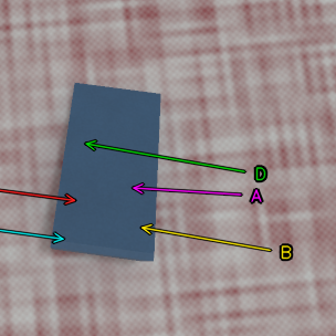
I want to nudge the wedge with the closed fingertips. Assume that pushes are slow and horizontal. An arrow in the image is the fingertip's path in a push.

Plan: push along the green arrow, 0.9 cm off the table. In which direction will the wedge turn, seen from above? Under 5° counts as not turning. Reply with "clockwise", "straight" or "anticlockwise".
anticlockwise
